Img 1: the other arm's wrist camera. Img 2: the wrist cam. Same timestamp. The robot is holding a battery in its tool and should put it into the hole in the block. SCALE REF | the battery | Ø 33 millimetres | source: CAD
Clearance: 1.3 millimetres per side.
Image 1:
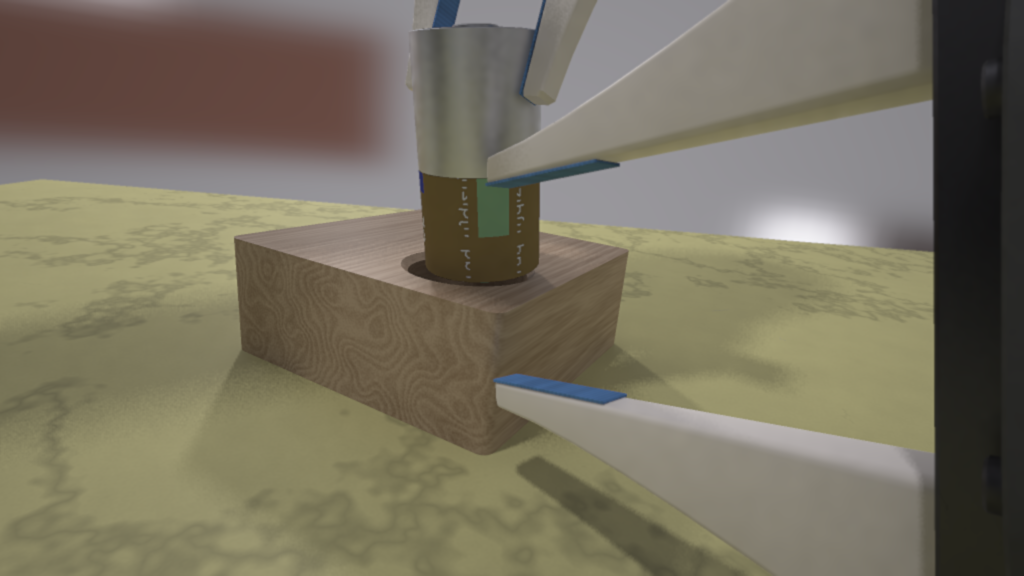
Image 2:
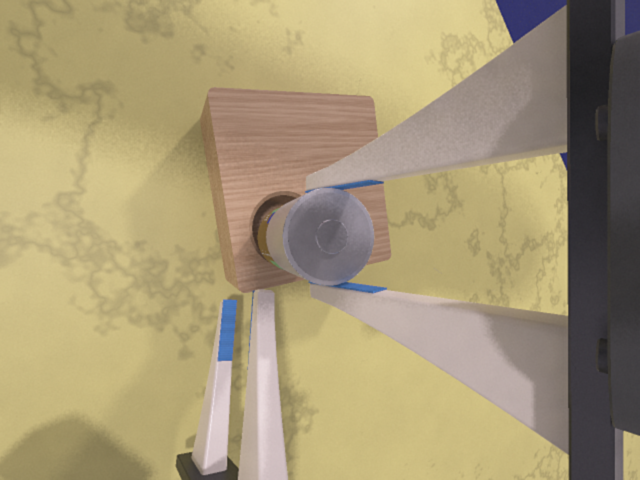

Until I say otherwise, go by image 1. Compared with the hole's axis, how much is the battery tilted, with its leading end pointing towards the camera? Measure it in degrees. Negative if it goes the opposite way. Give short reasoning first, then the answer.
If it were straight, the battery would be seen about 75° from end-on
It's seen about 70° from end-on
Its rear end leans 75 - 70 = 5° nearer to the camera, so its leading end points further from the camera
Final answer: -5

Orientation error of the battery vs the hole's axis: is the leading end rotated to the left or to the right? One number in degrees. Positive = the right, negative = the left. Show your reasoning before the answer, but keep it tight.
Leading end at [482, 262]
50 mm back along its center line: [477, 78]
If it were straight, that would be at [496, 79]
The difference has a component of 19.5 px to the left
At about 3.85 px/mm, that's 19.5 / 3.85 = 5.1 mm
Its rear end leans asin(5.1 / 50) = 6° that way, so its leading end points to the right
Final answer: +6

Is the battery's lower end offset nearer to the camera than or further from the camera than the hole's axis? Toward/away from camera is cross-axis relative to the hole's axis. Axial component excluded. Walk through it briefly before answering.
Image 1: leading end at [482, 262], hole at [468, 265]
Image 2: leading end at [289, 237], hole at [286, 228]
Let g be the gap along the axis, d the offset away from image 1's camera, and s the offset to the right in image 1
s ≈ 4.1 mm
In image 1 it looks 1.3 mm out along the axis: 0.96 g + 0.26 d = 1.3
In image 2 it looks 1.3 mm out along the axis: 0.35 g + 0.73 d + 0.59 s = 1.3
Solving: g = 2.0 mm, d = -2.5 mm
Final answer: Nearer
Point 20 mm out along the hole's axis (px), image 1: [473, 198]
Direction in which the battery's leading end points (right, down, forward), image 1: [0.01, 0.92, 0.38]
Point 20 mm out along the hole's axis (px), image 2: [301, 228]
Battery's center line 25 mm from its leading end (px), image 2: [302, 237]
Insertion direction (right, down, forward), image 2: [-0.44, -0.02, 0.90]
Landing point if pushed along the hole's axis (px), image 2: [287, 237]
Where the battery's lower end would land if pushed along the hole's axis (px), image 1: [482, 269]

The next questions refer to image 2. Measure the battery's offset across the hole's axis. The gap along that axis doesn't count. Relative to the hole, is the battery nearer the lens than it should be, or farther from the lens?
Farther

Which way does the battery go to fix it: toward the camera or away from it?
Toward the camera, 0.8 mm.
